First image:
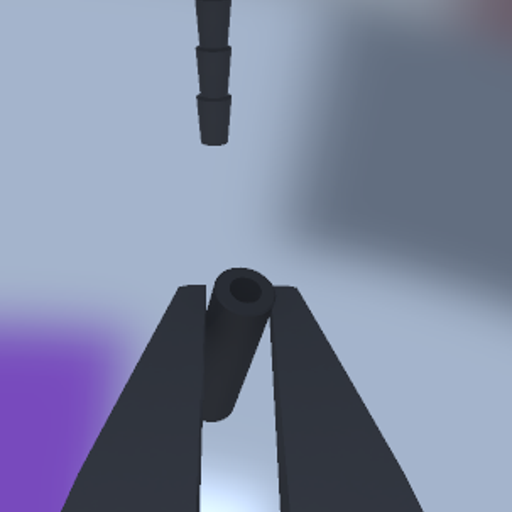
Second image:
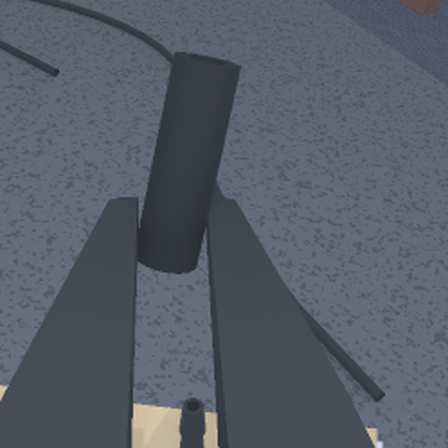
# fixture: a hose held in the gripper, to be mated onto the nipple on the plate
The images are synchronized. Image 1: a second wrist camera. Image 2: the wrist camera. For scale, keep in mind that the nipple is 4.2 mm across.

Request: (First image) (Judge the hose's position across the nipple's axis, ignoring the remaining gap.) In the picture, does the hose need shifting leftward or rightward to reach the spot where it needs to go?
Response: It needs shifting leftward.
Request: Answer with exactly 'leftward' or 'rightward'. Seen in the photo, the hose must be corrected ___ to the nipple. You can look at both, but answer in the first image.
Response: leftward
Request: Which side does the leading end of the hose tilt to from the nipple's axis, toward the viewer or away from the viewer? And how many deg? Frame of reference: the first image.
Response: toward, 19°
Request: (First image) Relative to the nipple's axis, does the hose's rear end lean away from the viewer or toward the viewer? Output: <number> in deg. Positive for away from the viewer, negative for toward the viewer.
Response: 19
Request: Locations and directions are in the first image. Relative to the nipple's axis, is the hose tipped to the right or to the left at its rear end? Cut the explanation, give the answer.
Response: left
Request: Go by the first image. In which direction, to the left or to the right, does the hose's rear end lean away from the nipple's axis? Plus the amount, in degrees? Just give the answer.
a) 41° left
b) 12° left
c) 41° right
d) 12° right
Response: b
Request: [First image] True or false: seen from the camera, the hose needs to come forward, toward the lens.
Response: True
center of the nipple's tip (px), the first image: x=214, y=141
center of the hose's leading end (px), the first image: x=245, y=290
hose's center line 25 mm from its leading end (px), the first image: x=212, y=387
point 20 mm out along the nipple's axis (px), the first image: x=215, y=283
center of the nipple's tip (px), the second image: x=193, y=405
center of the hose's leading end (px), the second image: x=164, y=261
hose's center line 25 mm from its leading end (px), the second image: x=202, y=85
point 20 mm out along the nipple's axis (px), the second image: x=195, y=309
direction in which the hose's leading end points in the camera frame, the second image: [-0.19, 0.94, 0.28]
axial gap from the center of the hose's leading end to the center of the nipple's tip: 24.1 mm
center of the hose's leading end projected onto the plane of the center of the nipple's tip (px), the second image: x=165, y=380
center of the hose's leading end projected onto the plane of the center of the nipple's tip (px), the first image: x=247, y=126
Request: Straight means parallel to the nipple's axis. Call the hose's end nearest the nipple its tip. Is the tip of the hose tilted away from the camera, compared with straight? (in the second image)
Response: No
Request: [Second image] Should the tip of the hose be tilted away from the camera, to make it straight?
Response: Yes
